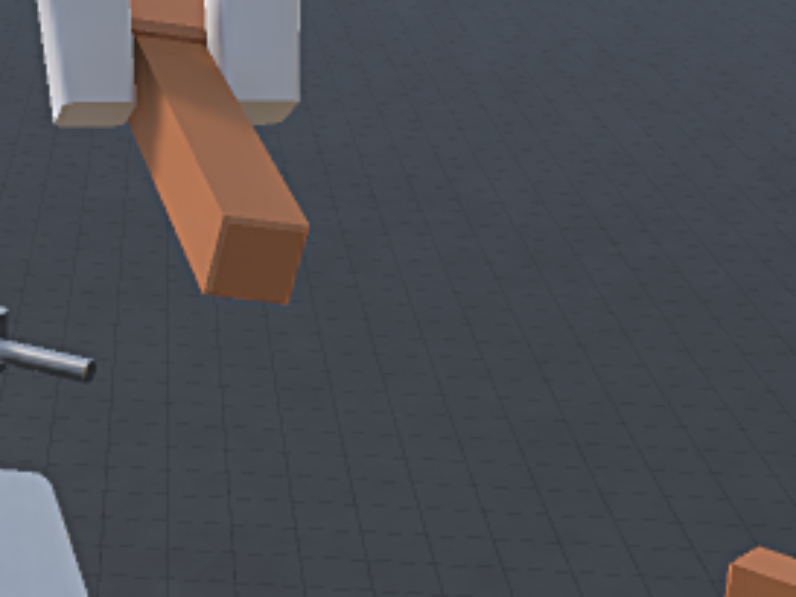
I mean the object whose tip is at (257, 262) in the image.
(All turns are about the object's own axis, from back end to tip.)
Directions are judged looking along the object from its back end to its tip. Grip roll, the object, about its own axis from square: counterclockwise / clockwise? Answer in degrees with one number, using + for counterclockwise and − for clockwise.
9
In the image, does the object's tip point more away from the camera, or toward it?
Toward
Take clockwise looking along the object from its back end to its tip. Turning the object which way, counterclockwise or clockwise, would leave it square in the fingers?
Clockwise
